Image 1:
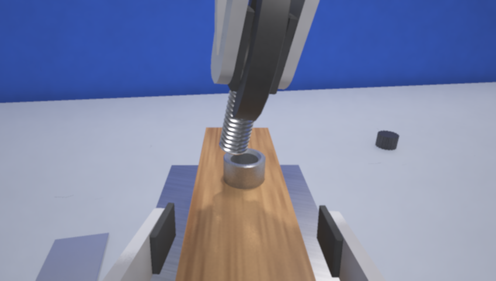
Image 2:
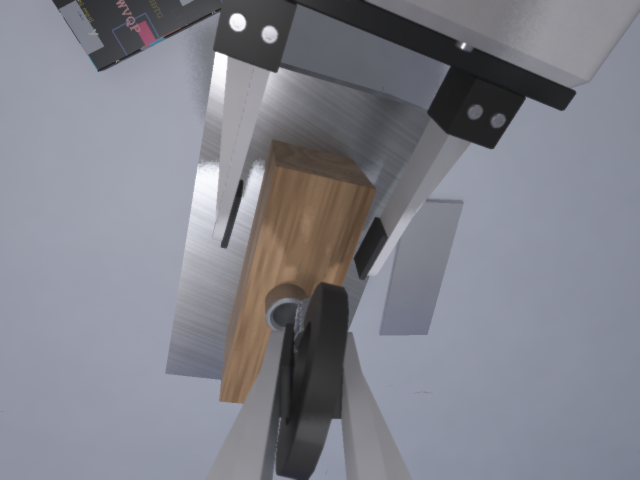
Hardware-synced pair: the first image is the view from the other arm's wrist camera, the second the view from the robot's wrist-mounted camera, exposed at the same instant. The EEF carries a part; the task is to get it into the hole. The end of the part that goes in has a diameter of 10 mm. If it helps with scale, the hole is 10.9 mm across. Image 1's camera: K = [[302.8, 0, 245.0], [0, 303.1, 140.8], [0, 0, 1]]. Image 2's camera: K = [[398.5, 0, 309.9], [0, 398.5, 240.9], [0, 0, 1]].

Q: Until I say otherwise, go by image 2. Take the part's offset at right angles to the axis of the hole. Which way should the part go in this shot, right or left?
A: It should go left.
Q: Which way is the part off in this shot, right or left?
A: It's off to the right.
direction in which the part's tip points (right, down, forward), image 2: [0.01, -0.25, 0.97]
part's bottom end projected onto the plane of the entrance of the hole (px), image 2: (308, 294)
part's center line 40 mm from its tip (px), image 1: (260, 27)
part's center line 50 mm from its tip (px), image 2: (309, 411)
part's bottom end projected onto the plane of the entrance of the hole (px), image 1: (232, 170)
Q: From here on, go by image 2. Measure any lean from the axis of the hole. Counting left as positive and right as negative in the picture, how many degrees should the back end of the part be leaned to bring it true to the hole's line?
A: -6°
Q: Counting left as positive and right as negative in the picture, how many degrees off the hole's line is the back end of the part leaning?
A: 6°
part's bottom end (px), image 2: (311, 310)
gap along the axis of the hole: 9.1 mm
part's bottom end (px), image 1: (233, 146)
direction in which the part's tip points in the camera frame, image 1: [-0.21, 0.82, 0.54]
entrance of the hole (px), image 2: (288, 317)
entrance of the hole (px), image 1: (244, 156)
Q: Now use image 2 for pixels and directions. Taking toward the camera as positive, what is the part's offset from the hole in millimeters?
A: 8.3 mm
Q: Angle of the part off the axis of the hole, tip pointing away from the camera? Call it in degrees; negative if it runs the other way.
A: +13
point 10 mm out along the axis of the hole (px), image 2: (290, 335)
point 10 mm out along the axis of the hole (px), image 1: (245, 132)
